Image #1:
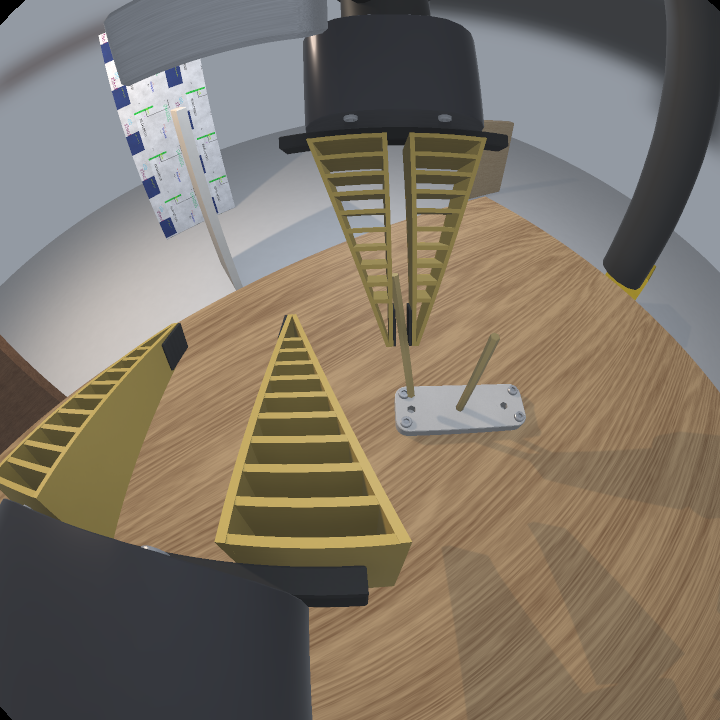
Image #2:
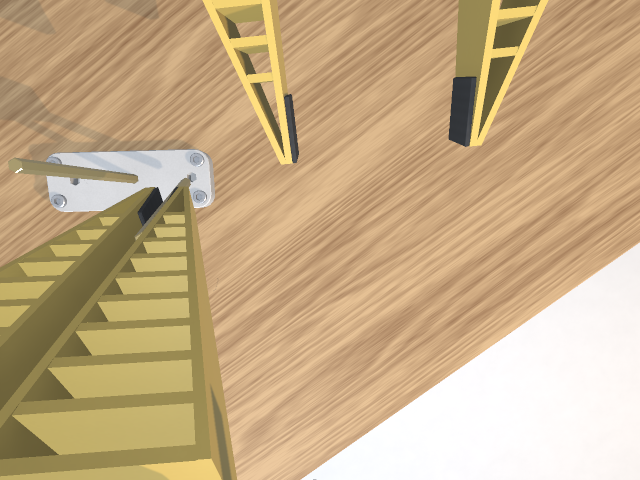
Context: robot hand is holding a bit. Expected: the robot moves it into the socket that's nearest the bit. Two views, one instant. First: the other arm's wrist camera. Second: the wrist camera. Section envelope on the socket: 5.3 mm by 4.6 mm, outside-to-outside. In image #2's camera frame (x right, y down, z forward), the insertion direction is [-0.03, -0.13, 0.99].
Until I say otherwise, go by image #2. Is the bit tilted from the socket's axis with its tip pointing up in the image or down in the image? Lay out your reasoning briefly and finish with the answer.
Tip at (186, 182)
10 mm back along its center line: (182, 187)
If it were straight, that would be at (177, 181)
The difference has a component of 5.3 px down in the image
At about 2.26 px/mm, that's 5.3 / 2.26 = 2.3 mm
Its rear end leans asin(2.3 / 10) = 13° that way, so its tip points up in the image
=> Up
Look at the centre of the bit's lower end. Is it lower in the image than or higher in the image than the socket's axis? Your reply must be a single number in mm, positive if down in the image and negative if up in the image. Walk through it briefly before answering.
Tip at (186, 182), socket at (191, 177)
Gap along the axis ≈ 11.1 mm
Pushed straight in, it lands at (194, 183)
Its miss has a component of 5.8 px down in the image
Scale that way ≈ 1.99 px/mm
Offset = 5.8 / 1.99 = 2.9 mm
=> 2.9
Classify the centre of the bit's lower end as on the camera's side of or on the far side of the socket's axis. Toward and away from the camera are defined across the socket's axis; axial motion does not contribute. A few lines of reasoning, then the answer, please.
Image #2: tip at (186, 182), socket at (191, 177)
Image #1: tip at (411, 395), socket at (411, 409)
Let g be the gap along the axis, d the offset away from image #2's camera, and s the offset downward in image #2
s ≈ 2.9 mm
In image #2 it looks 2.1 mm out along the axis: 0.34 g + 0.94 d - 0.02 s = 2.1
In image #1 it looks 7.5 mm out along the axis: 0.46 g + 0.1 d + 0.88 s = 7.5
Solving: g = 11.1 mm, d = -1.7 mm
=> Camera's side
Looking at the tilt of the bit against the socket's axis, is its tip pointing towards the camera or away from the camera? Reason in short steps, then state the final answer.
Tip at (186, 182)
10 mm back along its center line: (182, 187)
If it were straight, that would be at (177, 181)
The difference has a component of 5.0 px towards the camera
At about 2.3 px/mm, that's 5.0 / 2.3 = 2.2 mm
Its rear end leans asin(2.2 / 10) = 13° that way, so its tip points away from the camera
=> Away
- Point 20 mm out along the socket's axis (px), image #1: (415, 392)
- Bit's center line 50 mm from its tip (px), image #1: (400, 318)
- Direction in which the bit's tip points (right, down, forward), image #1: [0.19, 0.75, 0.63]
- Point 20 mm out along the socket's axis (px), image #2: (175, 174)
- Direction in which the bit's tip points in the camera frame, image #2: [-0.21, -0.38, 0.90]
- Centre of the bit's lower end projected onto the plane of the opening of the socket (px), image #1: (409, 404)
